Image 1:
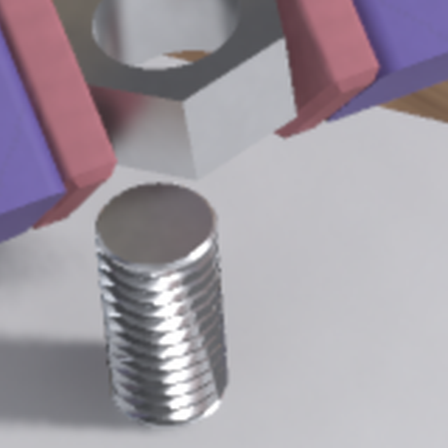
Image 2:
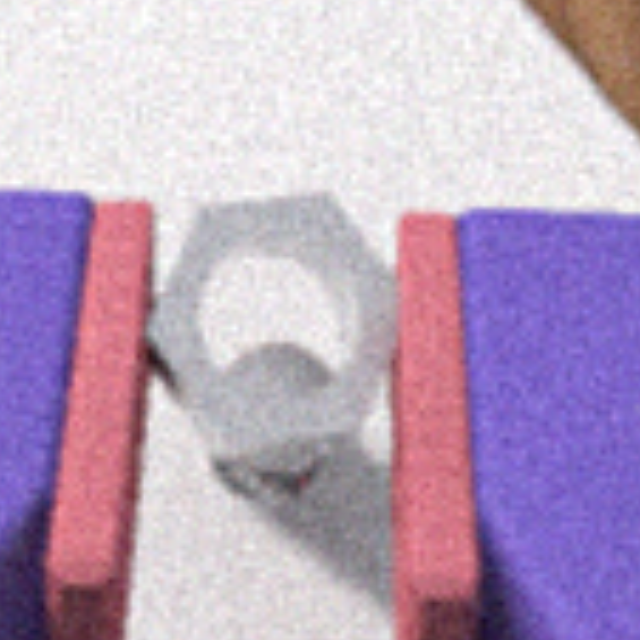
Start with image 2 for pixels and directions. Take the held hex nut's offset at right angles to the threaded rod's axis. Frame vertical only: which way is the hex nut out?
Toward the top

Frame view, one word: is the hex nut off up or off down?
up

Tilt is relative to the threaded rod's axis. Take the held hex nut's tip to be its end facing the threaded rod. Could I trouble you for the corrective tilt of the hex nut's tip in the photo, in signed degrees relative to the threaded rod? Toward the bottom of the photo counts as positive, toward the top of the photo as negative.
+2°

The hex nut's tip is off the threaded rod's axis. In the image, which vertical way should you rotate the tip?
Down

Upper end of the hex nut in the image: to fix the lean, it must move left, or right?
left

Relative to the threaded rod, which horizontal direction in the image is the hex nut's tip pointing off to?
Left

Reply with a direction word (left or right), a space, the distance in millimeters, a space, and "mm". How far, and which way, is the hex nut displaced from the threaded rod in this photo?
left 1.1 mm

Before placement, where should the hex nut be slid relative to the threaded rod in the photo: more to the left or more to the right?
It should be slid more to the right.
